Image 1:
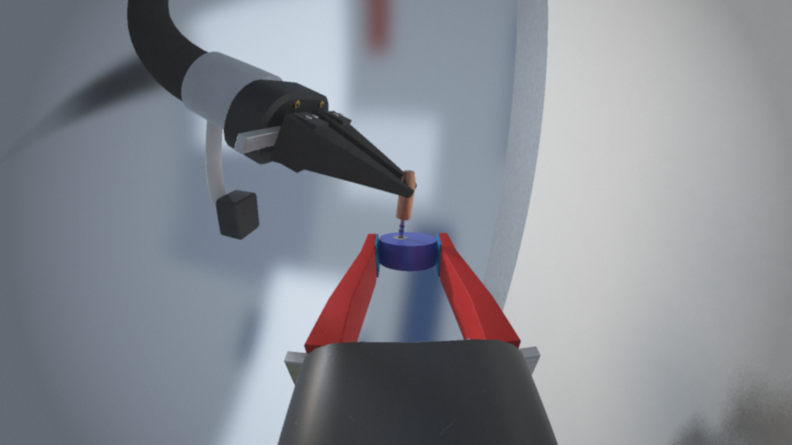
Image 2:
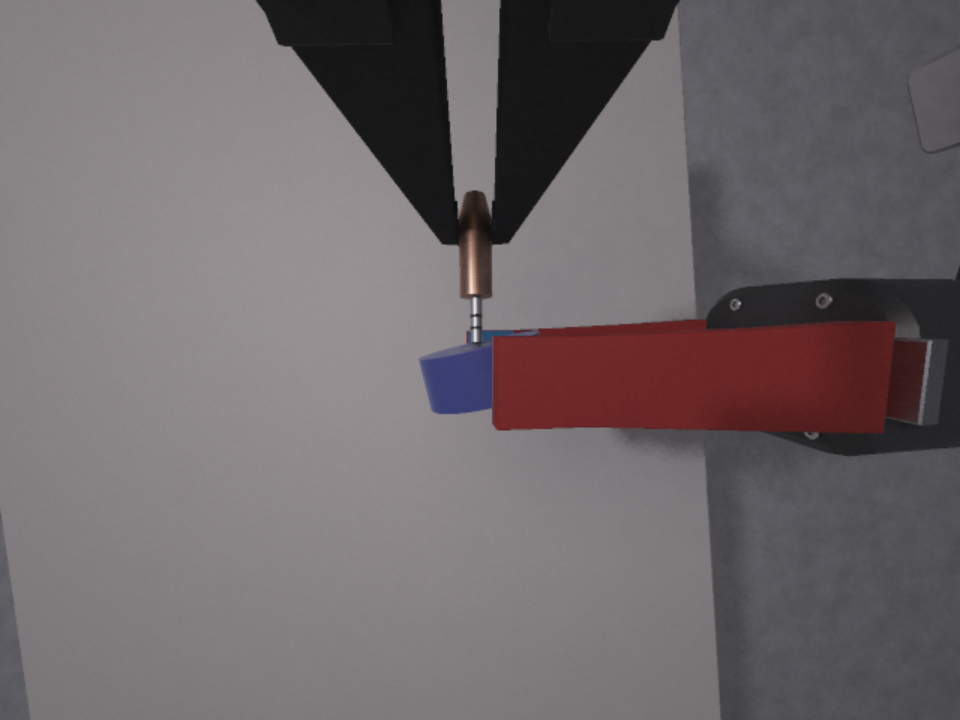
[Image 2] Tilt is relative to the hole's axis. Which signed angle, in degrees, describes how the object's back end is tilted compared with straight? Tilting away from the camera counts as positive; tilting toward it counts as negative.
+8°

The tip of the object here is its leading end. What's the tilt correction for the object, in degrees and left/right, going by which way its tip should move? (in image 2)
12° right

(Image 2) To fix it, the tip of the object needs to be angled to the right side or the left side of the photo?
It needs to be angled to the right side.
